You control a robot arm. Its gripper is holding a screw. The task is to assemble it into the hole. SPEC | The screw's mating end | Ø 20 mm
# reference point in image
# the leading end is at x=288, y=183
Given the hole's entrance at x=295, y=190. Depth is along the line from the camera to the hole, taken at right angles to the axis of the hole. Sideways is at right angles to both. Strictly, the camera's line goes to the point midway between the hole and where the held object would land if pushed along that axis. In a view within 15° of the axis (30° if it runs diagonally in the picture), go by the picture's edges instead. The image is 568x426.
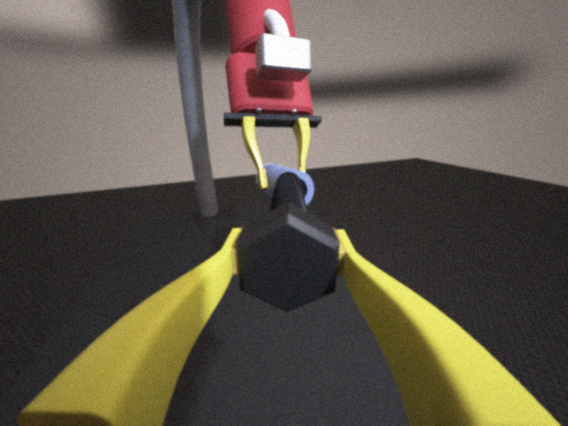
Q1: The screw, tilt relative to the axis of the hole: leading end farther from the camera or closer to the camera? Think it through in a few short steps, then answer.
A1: Leading end at x=288, y=183
50 mm back along its center line: x=288, y=203
If it were straight, that would be at x=316, y=196
The difference has a component of 20.1 px closer to the camera
At about 1.55 px/mm, that's 20.1 / 1.55 = 13.0 mm
Its rear end leans asin(13.0 / 50) = 15° that way, so its leading end points farther from the camera
Answer: Farther

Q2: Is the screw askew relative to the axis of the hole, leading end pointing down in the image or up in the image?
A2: Up

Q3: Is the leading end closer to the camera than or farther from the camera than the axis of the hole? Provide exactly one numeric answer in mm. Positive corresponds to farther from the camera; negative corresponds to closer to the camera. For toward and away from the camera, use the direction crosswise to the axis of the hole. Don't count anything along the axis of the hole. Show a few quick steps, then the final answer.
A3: Leading end at x=288, y=183, hole at x=295, y=190
Gap along the axis ≈ 4.4 mm
Pushed straight in, it lands at x=286, y=182
Its miss has a component of 11.2 px closer to the camera
Scale that way ≈ 1.14 px/mm
Offset = 11.2 / 1.14 = 9.8 mm
Answer: -9.8

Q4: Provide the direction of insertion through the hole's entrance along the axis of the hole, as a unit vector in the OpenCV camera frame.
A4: [-0.31, -0.27, 0.91]

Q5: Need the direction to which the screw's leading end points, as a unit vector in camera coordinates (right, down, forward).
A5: [0.02, -0.35, 0.94]
